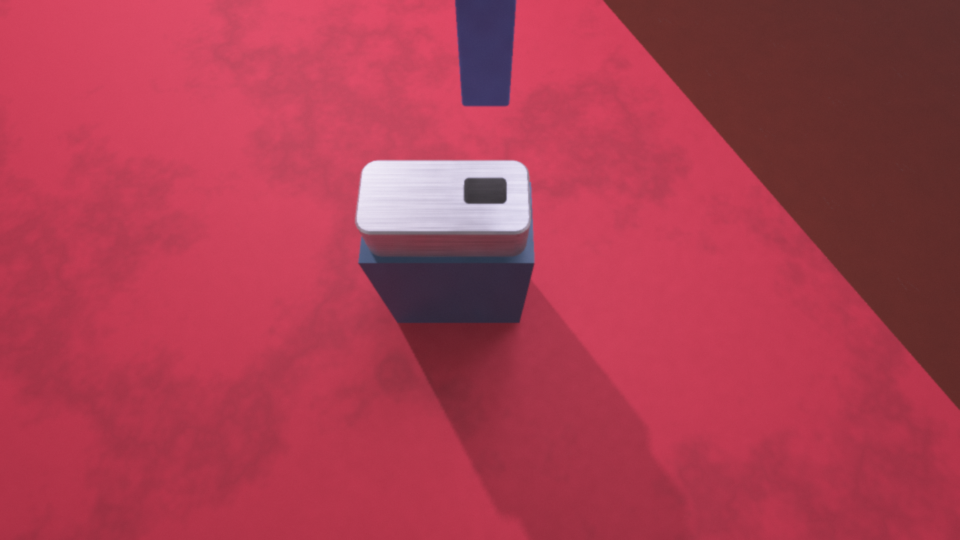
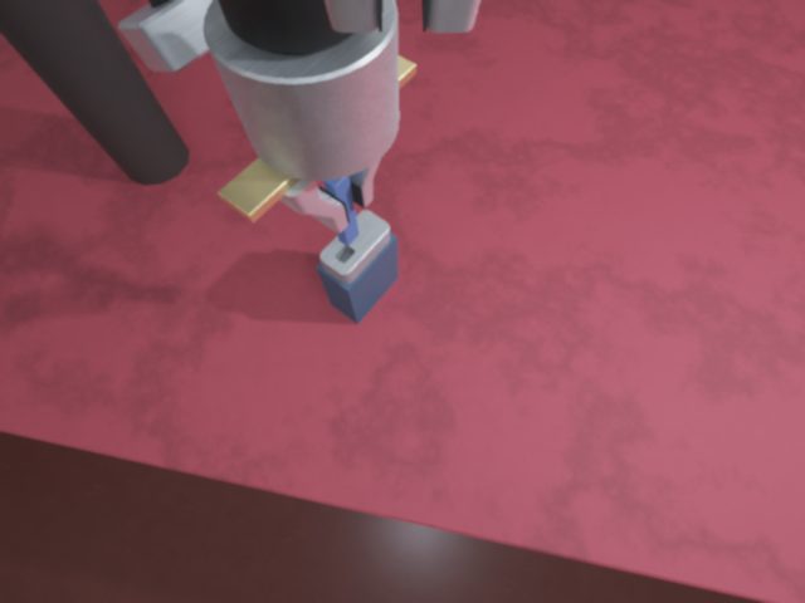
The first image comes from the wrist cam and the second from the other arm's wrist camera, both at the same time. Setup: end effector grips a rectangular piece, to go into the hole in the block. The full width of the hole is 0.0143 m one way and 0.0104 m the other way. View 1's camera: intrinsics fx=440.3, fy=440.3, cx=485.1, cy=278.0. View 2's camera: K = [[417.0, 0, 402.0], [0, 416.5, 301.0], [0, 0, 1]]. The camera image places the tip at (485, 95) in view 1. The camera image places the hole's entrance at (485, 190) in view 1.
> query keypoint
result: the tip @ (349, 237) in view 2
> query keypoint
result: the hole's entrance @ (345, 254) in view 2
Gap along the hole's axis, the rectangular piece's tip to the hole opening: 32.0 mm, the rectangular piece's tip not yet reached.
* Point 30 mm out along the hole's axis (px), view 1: (485, 127)
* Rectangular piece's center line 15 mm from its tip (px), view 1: (485, 47)
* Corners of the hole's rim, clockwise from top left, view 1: (463, 177), (506, 177), (507, 204), (463, 204)
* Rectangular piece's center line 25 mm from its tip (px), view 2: (344, 215)
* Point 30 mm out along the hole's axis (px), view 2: (339, 232)
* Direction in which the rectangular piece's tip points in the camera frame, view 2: [0.00, 0.40, 0.92]
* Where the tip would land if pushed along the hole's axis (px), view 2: (354, 260)
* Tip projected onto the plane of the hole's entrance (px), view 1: (485, 167)
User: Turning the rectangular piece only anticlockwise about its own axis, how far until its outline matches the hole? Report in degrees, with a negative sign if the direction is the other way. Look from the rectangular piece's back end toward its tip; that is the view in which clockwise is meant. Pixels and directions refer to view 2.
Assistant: 0
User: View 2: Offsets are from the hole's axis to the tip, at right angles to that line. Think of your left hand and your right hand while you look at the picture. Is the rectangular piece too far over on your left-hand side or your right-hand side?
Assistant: It's too far over on the right-hand side.
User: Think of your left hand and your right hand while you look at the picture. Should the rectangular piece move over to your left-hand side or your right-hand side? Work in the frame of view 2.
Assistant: It should move over to the left-hand side.
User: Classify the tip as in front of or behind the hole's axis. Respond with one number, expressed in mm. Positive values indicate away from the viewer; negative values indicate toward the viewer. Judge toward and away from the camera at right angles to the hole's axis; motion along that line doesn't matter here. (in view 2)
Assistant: -7
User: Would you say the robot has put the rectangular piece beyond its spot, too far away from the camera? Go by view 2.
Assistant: No
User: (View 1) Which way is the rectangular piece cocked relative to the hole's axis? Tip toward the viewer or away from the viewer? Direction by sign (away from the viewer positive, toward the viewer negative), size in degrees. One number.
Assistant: 0
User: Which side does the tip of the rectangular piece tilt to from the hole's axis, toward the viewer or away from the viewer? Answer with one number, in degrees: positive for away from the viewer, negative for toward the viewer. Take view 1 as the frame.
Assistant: 0
